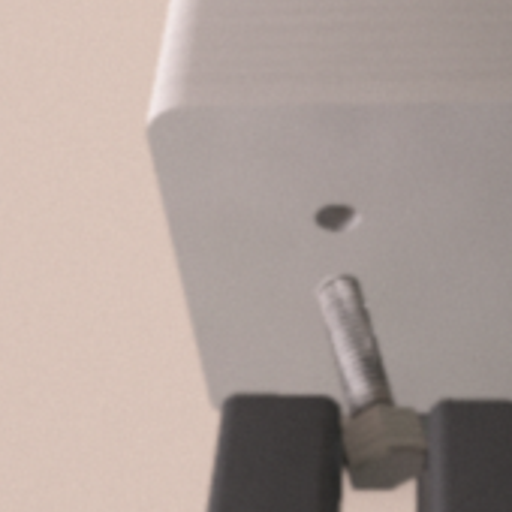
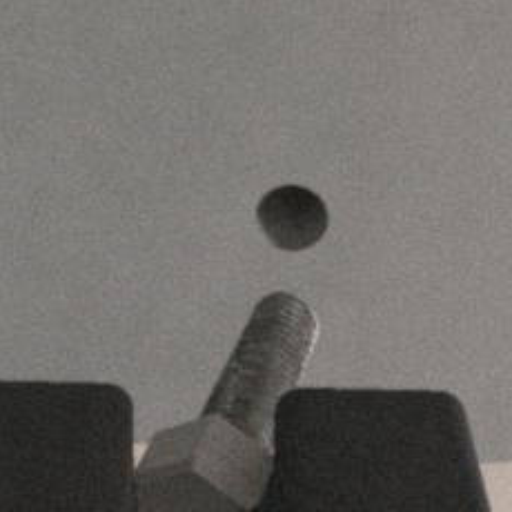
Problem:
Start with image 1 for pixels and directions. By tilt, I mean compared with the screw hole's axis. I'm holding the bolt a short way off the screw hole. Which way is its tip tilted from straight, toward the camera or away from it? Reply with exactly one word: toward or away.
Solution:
away
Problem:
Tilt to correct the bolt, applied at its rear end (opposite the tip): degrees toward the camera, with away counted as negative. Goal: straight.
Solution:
-3°
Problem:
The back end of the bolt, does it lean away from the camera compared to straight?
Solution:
No
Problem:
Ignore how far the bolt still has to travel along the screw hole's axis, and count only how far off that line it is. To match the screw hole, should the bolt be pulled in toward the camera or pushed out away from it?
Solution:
Pushed out
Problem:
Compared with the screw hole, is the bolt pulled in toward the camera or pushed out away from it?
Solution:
Pulled in
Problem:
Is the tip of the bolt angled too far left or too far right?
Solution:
Too far left
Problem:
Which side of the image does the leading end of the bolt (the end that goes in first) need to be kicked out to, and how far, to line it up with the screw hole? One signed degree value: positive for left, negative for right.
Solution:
-13°
